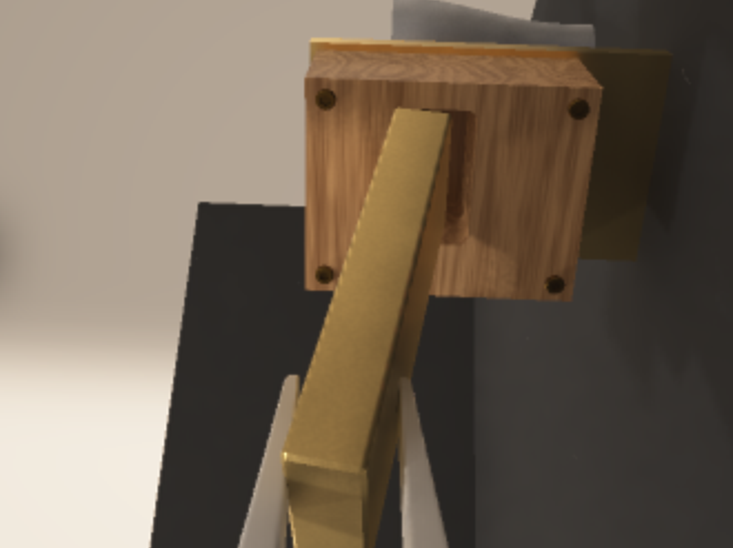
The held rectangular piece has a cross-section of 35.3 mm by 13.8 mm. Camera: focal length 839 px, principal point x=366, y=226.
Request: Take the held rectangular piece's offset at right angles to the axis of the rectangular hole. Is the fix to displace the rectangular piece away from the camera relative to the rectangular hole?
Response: Yes
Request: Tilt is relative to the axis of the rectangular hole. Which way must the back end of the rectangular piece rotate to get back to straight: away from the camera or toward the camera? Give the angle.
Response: Toward the camera, 17°
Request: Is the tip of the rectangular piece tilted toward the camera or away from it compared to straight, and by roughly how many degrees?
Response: Toward the camera, 17°
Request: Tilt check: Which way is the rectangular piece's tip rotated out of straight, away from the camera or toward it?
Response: The tip is rotated 17° toward the camera.
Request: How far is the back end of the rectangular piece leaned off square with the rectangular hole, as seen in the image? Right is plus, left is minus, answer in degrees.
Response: -12°
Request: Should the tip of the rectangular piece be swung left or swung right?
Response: It should be swung left.
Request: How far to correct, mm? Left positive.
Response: -5 mm
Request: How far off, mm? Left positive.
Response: 5 mm
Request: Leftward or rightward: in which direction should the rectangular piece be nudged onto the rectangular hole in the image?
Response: Rightward
